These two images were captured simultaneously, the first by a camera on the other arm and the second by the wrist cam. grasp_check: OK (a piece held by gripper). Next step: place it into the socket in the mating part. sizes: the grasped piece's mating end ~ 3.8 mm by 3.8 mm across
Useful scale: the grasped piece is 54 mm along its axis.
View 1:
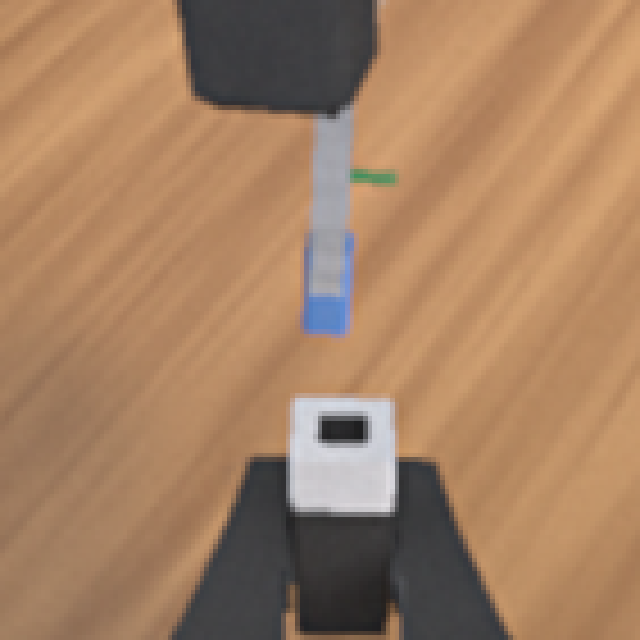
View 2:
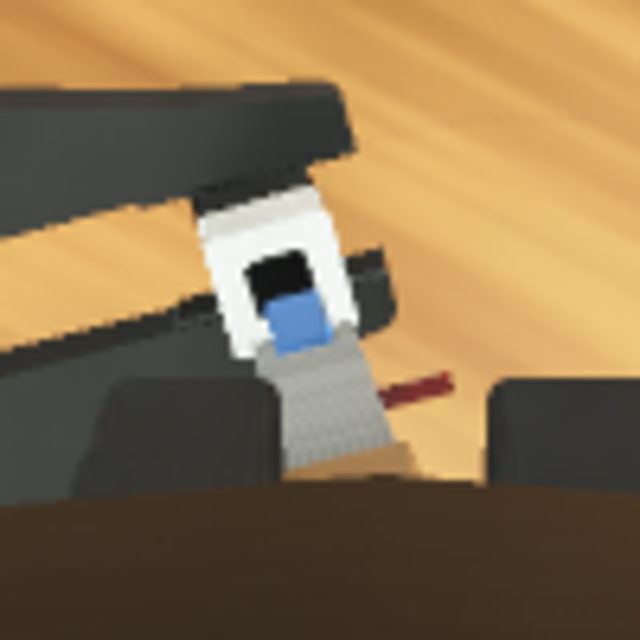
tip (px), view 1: (326, 321)
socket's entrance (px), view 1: (343, 428)
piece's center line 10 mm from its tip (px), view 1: (330, 220)
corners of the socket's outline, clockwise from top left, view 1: (319, 413), (367, 414), (367, 444), (318, 443)
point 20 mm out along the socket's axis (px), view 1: (346, 237)
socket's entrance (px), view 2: (281, 285)
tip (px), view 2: (297, 321)
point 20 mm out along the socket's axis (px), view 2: (321, 389)
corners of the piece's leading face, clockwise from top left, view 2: (262, 301), (319, 287), (332, 340), (275, 354)
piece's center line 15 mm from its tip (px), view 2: (324, 414)
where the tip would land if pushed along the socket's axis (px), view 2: (276, 265)
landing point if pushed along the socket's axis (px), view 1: (325, 428)

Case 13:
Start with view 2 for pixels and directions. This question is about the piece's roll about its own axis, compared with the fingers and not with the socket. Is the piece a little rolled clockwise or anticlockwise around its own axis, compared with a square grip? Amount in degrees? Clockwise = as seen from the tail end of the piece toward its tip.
Unclear from this view: probably between 5° anticlockwise and 33° anticlockwise. I'd look again from closer, or from another side.

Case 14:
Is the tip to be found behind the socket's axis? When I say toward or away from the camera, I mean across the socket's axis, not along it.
no

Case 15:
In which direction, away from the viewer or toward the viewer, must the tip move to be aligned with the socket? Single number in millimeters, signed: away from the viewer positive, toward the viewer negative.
+2

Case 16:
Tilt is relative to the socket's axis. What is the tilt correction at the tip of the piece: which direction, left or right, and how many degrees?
Left, 2°

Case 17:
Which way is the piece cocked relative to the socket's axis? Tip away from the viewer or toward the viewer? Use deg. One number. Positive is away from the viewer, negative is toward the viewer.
-1

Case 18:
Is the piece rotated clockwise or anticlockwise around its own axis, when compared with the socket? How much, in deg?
Hard to tell from this view: somewhere between 27° clockwise and 1° anticlockwise. I'd look again from closer, or from another side.
